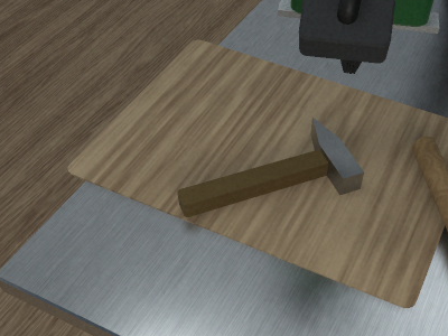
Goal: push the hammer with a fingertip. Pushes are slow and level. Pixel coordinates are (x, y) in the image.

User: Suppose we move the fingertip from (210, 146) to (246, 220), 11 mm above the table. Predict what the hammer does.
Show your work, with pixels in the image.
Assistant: In the image, it goes mostly down.
The center of mass is at (327, 161).
The push's line passes left of the center of mass.
Pushing down, left of the center of mass, turns it counterclockwise.
Answer: It slides, and turns counterclockwise by about 30° (seen from above).
